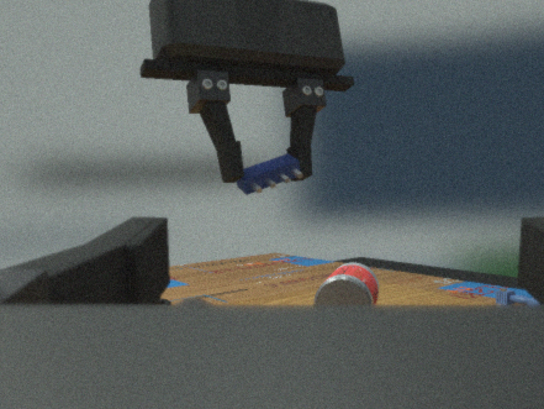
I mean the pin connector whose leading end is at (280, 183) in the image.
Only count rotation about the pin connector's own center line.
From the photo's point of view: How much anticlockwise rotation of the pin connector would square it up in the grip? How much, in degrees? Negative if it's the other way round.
-19
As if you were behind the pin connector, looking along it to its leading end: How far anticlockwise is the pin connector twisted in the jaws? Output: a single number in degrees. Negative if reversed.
-19
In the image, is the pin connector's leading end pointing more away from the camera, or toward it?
toward
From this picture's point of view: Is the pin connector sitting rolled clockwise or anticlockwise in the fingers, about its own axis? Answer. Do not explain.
anticlockwise
